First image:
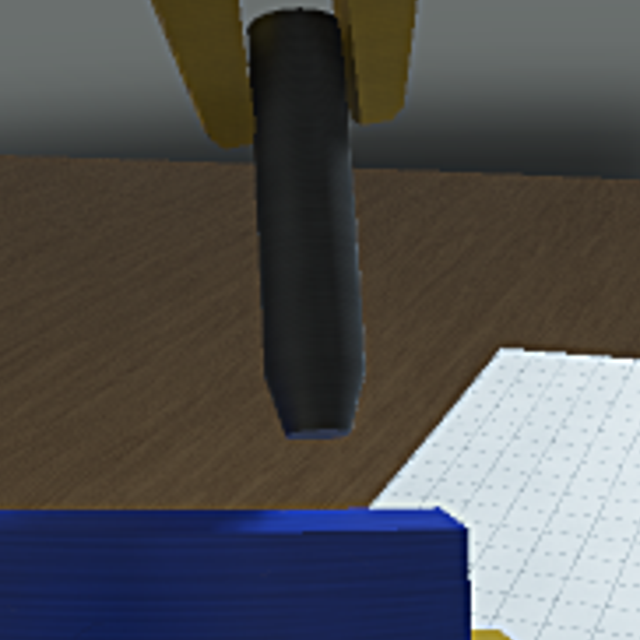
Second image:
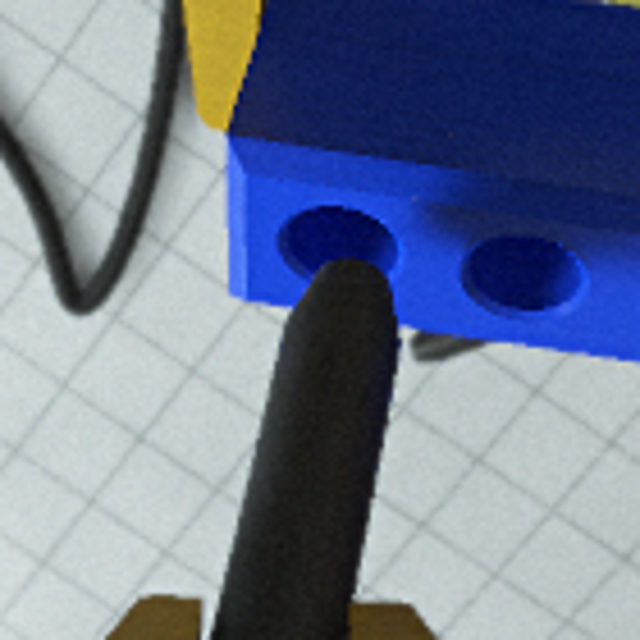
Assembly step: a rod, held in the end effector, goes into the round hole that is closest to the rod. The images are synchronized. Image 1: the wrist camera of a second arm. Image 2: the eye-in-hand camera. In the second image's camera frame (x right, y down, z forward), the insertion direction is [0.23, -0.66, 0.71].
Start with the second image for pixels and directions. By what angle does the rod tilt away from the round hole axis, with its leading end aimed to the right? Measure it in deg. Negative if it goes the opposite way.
-2
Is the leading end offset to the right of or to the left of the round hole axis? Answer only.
right
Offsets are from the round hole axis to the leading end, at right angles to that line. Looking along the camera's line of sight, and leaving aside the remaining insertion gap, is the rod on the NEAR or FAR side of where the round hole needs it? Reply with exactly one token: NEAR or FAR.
NEAR
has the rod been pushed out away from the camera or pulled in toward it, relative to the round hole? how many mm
pulled in toward the camera, 6 mm
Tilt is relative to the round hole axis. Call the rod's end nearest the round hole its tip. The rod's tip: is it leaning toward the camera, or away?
toward
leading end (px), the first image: [318, 435]
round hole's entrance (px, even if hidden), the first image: [336, 515]
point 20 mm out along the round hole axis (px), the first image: [332, 336]
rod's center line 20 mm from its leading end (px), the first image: [308, 254]
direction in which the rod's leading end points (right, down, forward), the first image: [0.02, 0.95, -0.30]
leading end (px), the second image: [353, 282]
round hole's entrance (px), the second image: [340, 250]
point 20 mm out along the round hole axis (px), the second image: [300, 411]
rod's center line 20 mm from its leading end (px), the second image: [316, 459]
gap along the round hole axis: 8 mm
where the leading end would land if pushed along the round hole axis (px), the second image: [369, 218]
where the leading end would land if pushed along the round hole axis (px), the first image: [319, 511]
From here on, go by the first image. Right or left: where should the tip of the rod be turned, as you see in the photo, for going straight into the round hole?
left
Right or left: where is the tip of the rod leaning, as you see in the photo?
right
